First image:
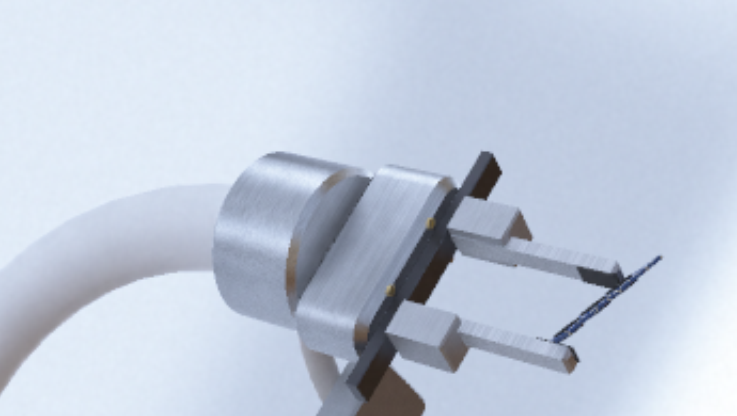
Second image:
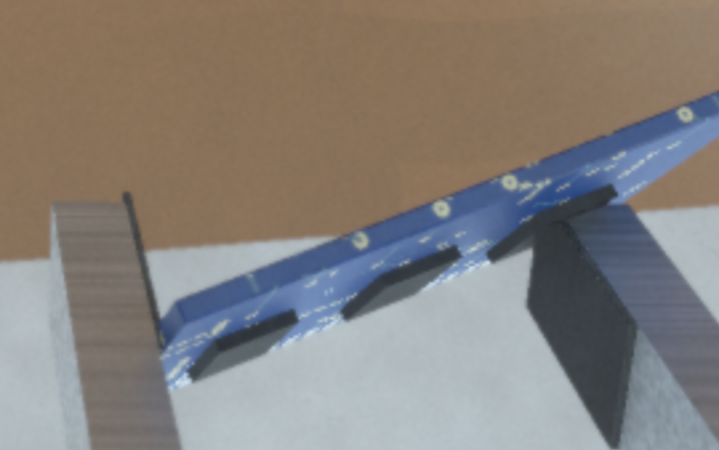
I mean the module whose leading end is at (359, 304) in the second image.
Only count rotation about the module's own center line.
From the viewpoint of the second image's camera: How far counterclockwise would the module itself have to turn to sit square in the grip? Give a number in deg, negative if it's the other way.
-19.5
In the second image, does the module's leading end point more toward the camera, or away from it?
Away
